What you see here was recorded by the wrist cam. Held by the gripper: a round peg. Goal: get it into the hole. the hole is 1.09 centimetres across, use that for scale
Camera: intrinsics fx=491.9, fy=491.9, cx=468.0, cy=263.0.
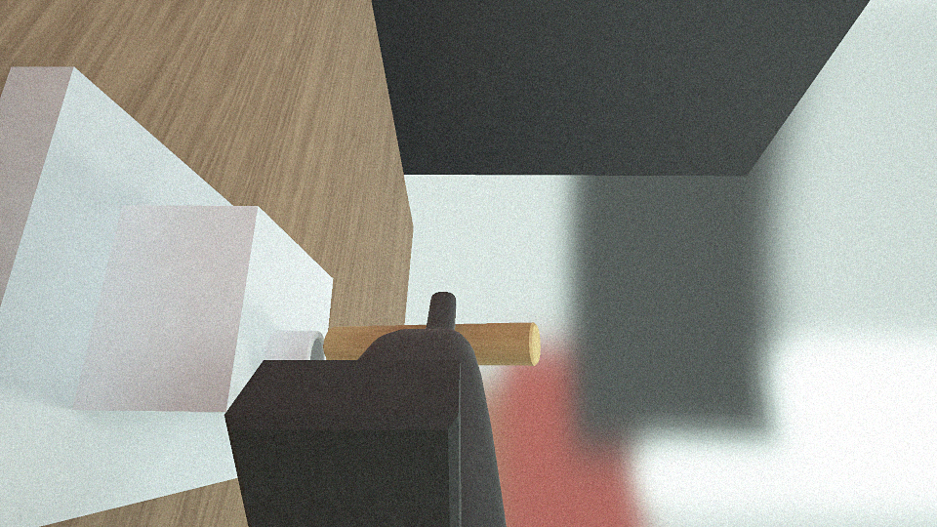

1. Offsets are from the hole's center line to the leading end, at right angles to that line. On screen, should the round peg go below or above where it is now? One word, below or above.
below

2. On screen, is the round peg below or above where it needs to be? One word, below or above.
above

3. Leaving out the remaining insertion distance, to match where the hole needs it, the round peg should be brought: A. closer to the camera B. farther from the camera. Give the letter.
A

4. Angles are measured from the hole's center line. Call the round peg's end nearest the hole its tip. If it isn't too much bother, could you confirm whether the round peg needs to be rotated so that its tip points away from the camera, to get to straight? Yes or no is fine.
No
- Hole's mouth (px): (317, 359)
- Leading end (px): (333, 345)
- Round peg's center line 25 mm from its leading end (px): (417, 344)
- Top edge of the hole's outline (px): (319, 338)
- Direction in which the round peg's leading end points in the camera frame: [-0.94, 0.06, 0.34]
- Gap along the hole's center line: 3.3 mm
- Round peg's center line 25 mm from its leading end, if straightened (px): (426, 346)
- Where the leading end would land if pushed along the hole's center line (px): (321, 344)
